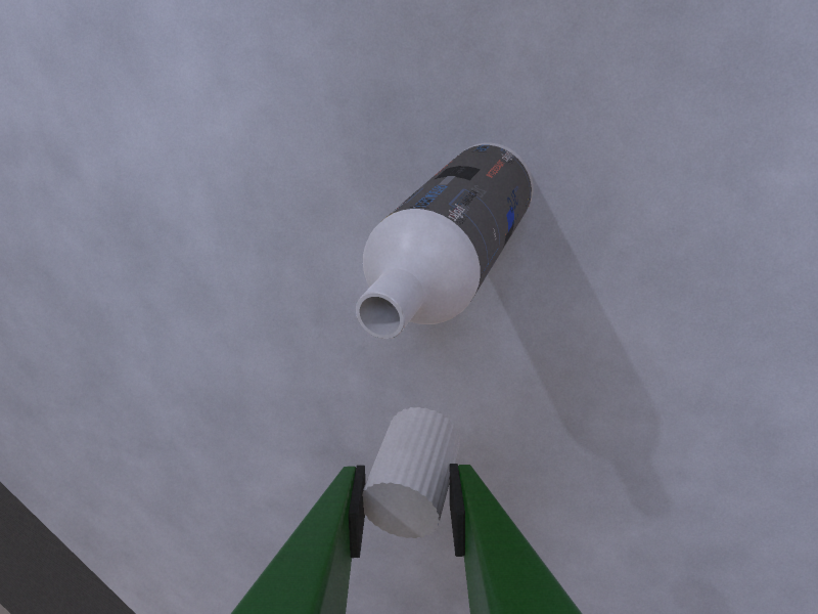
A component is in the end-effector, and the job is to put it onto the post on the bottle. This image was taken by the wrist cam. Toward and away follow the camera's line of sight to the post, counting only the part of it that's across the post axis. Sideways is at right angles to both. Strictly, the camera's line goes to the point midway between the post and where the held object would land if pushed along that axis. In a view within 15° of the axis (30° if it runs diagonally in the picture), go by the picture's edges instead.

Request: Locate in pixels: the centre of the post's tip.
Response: (379, 316)

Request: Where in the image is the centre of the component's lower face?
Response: (424, 434)

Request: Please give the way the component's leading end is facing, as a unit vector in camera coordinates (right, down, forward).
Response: [0.26, -0.54, 0.80]

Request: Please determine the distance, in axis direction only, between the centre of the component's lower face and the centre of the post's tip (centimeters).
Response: 0.9

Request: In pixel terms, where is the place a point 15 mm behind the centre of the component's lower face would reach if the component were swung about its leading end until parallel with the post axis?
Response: (404, 472)

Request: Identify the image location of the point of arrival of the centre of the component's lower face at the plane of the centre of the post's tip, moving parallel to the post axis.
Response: (435, 413)

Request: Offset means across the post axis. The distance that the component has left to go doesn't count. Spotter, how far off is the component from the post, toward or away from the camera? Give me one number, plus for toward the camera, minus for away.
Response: -18 mm

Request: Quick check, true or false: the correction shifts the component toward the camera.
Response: True

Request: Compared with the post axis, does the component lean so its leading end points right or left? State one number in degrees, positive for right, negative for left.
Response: -7

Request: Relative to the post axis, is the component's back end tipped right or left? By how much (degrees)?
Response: 7 degrees right

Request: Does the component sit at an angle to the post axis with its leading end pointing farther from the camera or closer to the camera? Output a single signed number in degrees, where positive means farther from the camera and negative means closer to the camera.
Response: 0
